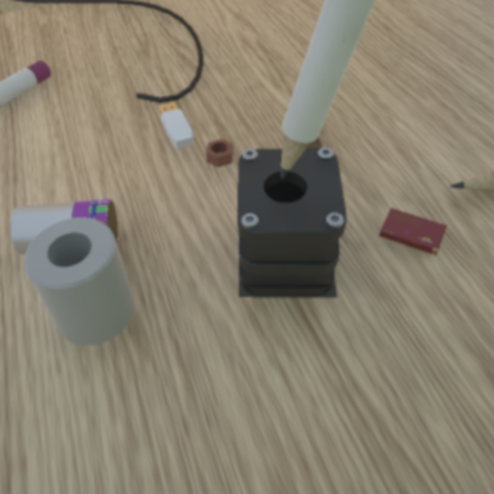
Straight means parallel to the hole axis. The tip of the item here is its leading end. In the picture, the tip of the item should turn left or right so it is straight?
right
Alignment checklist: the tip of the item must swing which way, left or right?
right
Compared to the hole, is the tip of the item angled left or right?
Left.
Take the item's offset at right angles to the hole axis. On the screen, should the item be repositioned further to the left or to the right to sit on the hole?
It should be repositioned further to the right.
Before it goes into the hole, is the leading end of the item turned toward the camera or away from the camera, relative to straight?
toward
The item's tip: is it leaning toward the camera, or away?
toward
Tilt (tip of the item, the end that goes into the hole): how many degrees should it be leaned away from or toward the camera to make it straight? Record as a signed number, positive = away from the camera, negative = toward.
2.7°
